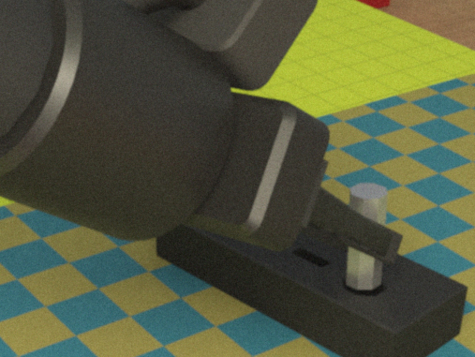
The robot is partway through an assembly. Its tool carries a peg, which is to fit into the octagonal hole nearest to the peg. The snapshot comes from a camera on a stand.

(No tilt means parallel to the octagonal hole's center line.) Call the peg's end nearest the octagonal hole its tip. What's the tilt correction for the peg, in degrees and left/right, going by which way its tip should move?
2.3° left

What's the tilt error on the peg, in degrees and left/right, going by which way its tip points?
2.3° right

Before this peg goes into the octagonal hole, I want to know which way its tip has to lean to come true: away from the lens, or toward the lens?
Away from the lens

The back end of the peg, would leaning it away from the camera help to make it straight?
No

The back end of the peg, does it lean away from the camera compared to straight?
Yes

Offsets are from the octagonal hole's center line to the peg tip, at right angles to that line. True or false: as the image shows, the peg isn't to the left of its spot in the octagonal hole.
False
